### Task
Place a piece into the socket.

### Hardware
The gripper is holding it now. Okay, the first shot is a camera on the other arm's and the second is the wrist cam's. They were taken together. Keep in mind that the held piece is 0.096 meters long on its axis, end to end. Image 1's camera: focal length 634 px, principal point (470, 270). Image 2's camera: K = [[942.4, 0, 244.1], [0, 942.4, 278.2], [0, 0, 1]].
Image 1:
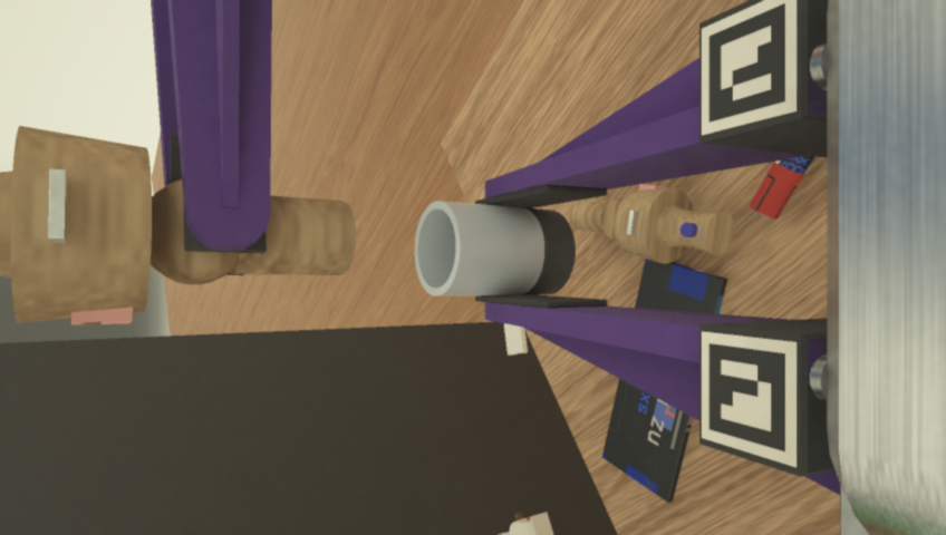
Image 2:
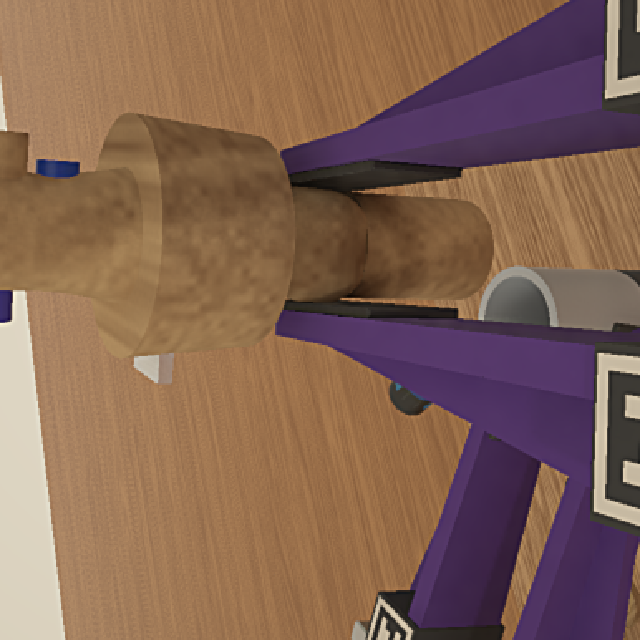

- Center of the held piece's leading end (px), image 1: (342, 238)
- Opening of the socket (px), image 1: (435, 248)
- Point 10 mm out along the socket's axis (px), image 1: (399, 247)
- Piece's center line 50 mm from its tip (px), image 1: (117, 228)
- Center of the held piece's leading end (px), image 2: (462, 250)
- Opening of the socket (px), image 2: (515, 324)
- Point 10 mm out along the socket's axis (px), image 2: (476, 324)
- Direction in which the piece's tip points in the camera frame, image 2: [0.91, 0.02, 0.42]
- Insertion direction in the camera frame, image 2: [0.91, 0.02, 0.42]
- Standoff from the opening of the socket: 18.5 mm
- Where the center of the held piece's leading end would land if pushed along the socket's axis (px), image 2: (538, 253)
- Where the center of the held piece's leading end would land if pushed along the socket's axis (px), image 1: (408, 240)

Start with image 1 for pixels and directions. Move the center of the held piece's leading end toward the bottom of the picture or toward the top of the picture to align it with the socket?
Down

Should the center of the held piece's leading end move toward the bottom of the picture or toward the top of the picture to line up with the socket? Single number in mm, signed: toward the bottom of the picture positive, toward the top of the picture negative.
+1.7

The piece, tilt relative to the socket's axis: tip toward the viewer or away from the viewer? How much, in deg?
0 degrees

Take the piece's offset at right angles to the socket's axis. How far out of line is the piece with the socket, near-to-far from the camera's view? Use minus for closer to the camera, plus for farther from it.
+15.5 mm

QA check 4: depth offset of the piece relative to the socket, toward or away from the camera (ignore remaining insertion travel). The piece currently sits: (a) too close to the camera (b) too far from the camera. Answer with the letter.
b
